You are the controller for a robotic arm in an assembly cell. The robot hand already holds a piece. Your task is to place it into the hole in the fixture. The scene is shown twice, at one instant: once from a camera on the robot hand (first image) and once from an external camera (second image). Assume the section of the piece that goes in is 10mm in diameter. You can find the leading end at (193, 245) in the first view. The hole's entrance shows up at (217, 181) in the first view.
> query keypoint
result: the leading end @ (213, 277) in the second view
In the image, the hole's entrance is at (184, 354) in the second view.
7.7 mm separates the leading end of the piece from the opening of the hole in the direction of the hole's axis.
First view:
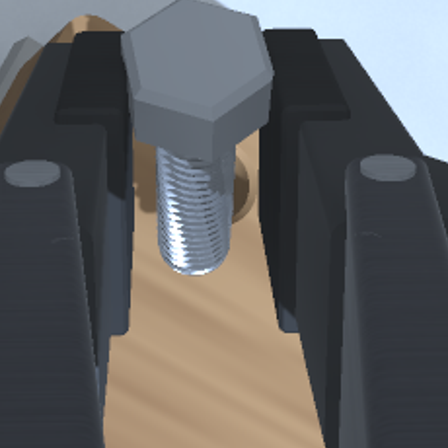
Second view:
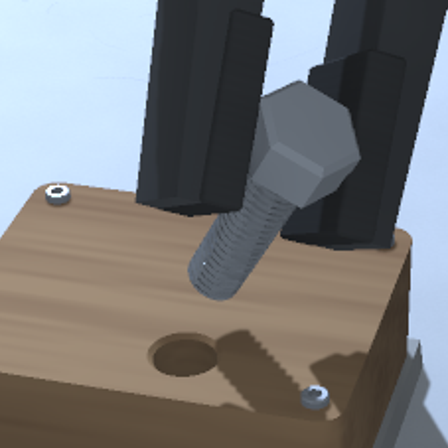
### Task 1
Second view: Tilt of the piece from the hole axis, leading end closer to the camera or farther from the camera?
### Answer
farther
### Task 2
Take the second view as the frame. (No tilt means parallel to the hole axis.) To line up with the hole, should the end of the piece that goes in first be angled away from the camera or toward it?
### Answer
toward
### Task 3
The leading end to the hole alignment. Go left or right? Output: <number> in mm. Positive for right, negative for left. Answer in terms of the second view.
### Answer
-5.8
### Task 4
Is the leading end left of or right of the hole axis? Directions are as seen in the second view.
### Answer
right
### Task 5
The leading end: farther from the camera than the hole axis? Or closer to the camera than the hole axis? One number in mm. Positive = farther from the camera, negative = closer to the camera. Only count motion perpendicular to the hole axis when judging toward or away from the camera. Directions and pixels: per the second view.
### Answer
11.2
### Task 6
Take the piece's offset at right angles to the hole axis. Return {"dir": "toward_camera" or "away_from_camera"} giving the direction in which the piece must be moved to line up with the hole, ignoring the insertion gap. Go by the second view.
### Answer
{"dir": "toward_camera"}
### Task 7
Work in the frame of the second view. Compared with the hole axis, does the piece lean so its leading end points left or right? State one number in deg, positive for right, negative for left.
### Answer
-23
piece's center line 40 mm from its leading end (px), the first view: (196, 61)
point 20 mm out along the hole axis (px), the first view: (279, 158)
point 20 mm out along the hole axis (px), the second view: (176, 252)
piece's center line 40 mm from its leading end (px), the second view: (308, 132)
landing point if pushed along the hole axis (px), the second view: (215, 315)
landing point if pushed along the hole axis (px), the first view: (172, 251)
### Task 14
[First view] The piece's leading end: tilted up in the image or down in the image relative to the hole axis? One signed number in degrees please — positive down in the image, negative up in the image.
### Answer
30
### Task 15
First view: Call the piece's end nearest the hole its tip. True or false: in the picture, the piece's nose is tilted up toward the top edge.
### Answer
False
